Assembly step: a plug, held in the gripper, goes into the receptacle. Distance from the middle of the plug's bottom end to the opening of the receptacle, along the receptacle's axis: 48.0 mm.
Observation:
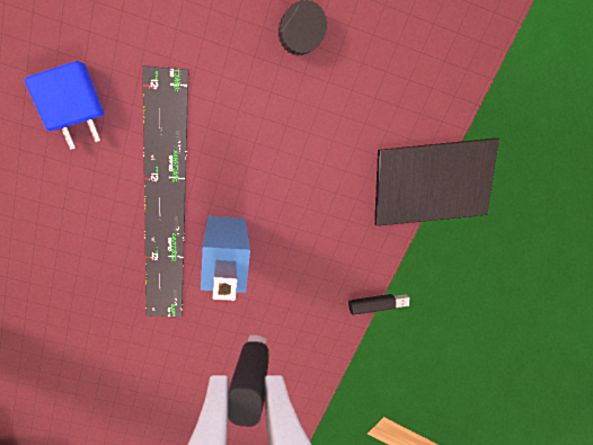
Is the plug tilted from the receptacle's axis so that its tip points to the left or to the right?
Right
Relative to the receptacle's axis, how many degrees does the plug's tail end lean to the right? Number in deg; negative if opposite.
-9
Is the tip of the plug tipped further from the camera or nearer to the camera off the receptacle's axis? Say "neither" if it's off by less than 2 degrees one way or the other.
Further
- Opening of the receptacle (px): (224, 289)
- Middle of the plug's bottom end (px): (257, 344)
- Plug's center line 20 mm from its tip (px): (253, 364)
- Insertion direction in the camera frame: [-0.03, -0.34, 0.94]
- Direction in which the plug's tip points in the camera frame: [0.15, -0.05, 0.99]
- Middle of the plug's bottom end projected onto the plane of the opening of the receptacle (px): (250, 289)
